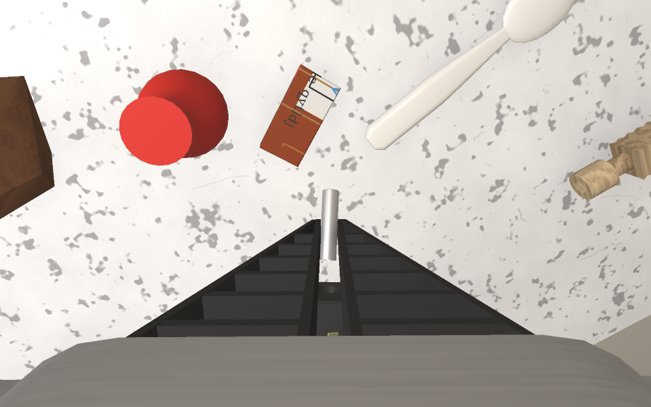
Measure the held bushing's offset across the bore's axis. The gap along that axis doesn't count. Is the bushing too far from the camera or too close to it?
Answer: Too far from the camera, by 1.8 mm.

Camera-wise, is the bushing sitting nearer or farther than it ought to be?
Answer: farther

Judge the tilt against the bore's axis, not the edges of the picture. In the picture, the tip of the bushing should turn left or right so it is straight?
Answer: right

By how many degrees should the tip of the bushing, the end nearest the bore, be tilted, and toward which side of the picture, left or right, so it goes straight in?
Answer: 2° to the right

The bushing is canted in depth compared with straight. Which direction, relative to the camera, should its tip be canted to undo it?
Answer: Away from the camera

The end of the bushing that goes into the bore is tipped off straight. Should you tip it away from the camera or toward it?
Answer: away
